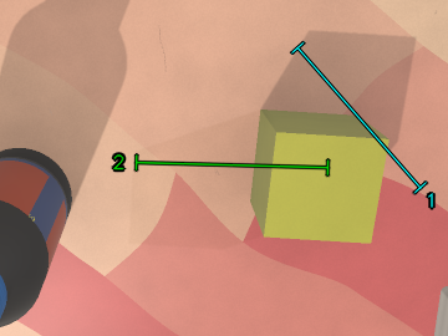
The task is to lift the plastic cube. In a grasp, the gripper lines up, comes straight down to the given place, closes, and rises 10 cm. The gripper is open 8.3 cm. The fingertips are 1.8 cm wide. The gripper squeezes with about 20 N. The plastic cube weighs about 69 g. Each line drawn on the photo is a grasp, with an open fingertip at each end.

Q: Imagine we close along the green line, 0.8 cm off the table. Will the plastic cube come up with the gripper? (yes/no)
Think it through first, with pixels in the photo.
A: Open fingertips: (136, 162) and (327, 167)
Way in: a finger hits the plastic cube at (346, 215).
Answer: no
